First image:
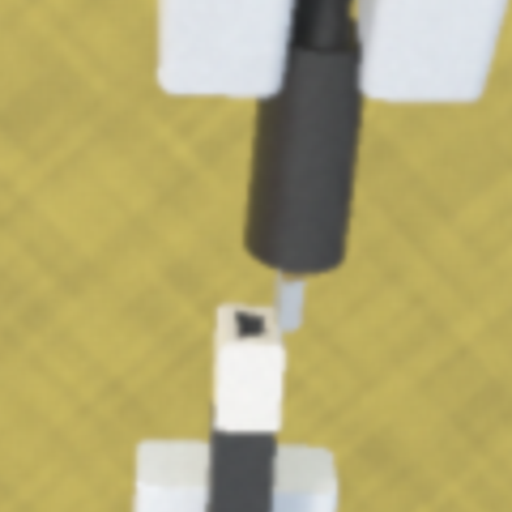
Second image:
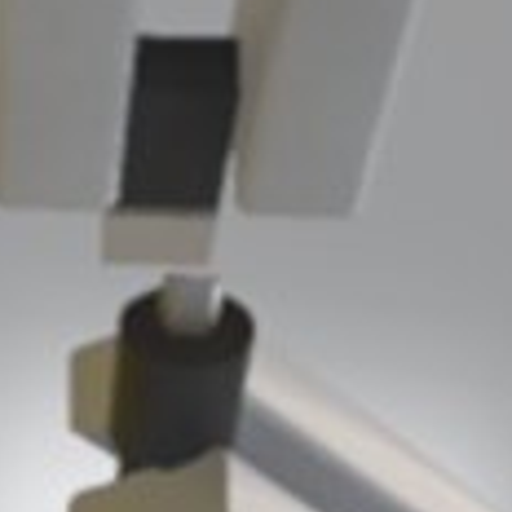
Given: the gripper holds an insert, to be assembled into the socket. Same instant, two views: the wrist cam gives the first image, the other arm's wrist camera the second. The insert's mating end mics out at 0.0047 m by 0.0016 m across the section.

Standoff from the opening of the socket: 1.9 mm

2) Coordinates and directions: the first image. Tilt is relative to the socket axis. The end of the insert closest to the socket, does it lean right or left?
It leans left.

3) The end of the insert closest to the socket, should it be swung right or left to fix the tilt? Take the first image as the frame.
It should be swung right.
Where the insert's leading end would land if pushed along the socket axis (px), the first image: [284, 342]

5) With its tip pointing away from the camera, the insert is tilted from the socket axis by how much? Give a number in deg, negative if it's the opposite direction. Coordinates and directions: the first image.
+1
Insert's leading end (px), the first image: [286, 320]
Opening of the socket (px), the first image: [250, 325]
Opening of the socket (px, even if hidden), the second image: [154, 241]
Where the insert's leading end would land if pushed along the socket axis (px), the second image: [195, 270]
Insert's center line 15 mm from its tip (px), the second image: [178, 382]

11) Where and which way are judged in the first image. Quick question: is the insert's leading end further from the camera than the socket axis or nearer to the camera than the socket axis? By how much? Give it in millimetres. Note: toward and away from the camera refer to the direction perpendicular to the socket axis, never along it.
2.9 mm nearer

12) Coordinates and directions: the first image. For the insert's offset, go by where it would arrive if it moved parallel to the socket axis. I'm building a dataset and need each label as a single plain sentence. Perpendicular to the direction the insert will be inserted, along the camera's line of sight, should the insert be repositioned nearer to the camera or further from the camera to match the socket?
It should be repositioned further from the camera.
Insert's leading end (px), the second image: [193, 283]
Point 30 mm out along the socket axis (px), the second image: [126, 425]
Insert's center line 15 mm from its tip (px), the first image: [306, 135]
